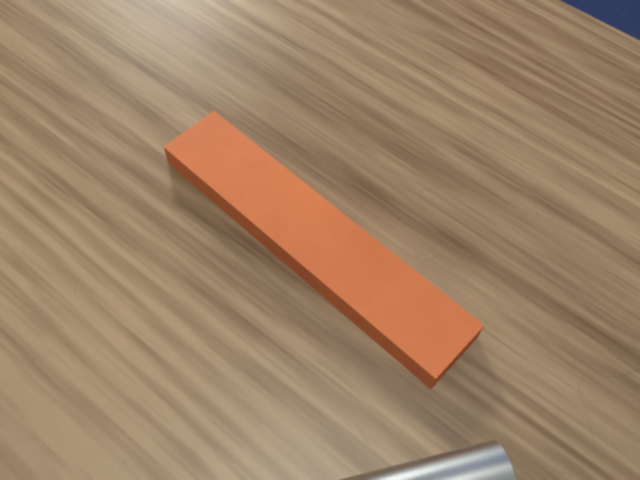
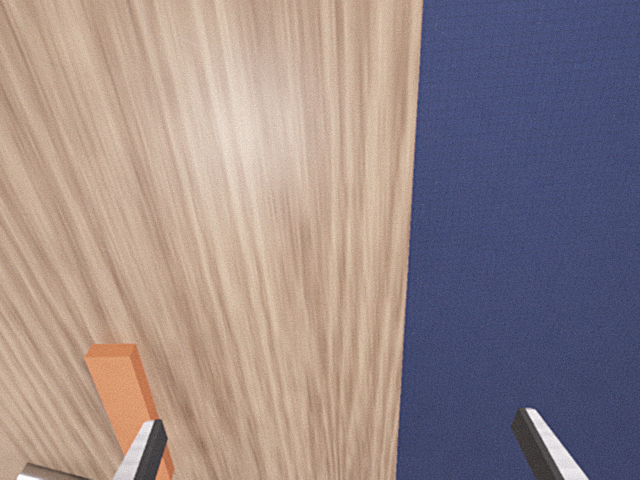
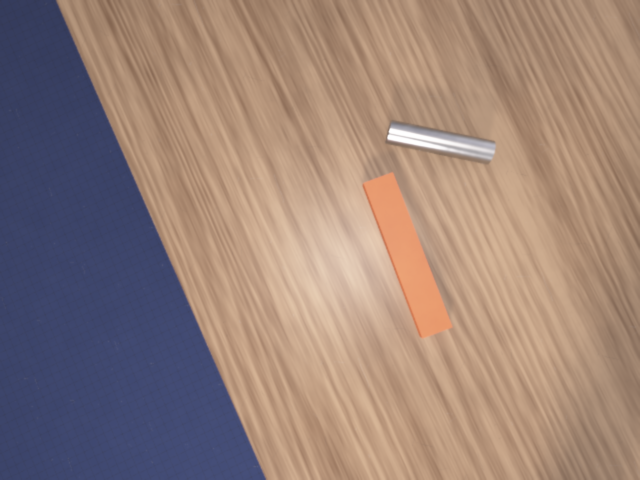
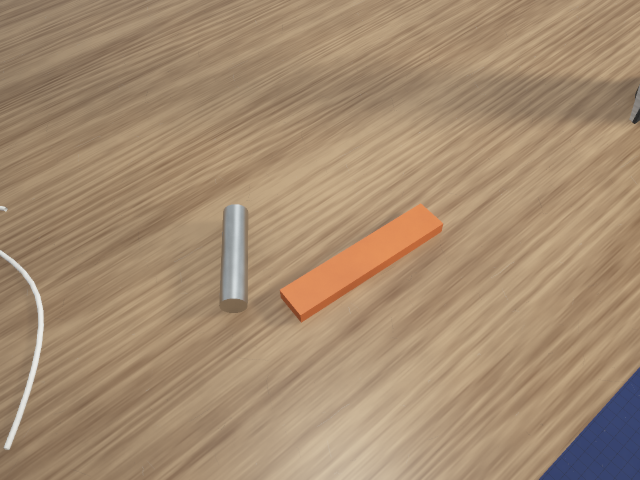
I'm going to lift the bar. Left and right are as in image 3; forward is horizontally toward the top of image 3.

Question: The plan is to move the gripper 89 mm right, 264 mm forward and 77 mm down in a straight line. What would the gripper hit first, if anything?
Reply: Nothing
